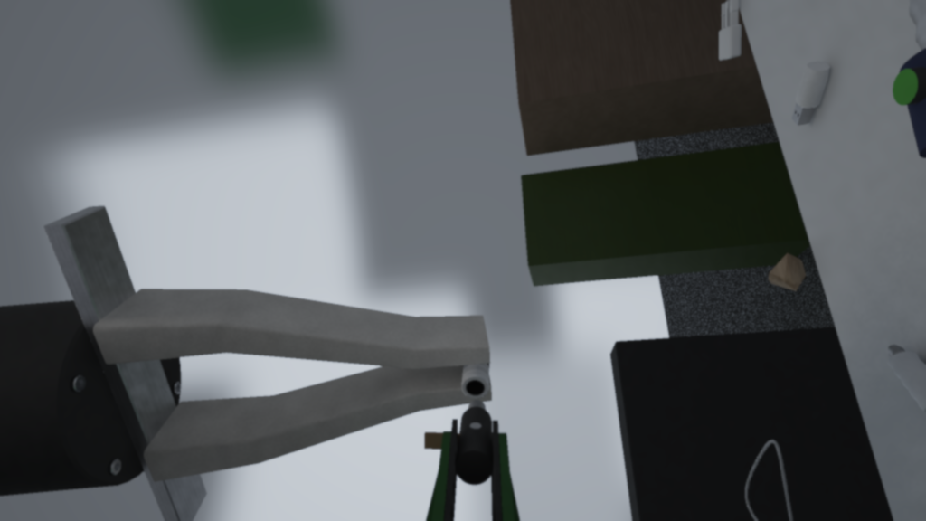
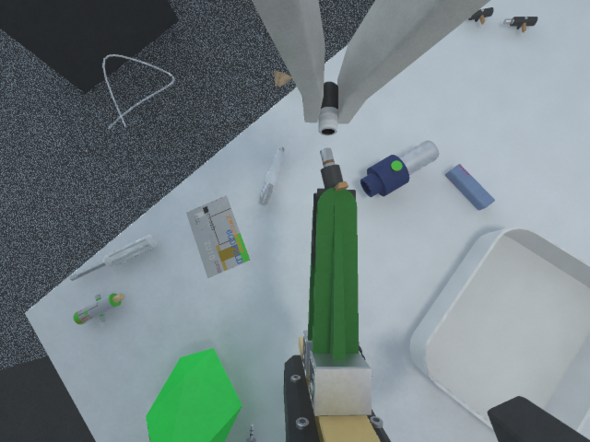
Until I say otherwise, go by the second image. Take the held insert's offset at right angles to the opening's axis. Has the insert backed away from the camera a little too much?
Yes
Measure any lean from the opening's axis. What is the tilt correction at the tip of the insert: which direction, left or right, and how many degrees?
Right, 14.0°
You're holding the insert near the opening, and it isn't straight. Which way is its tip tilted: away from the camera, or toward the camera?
toward
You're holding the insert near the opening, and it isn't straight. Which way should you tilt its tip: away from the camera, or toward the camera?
away
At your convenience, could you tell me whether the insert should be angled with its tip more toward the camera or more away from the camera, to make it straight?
Away
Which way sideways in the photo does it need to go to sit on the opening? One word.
right
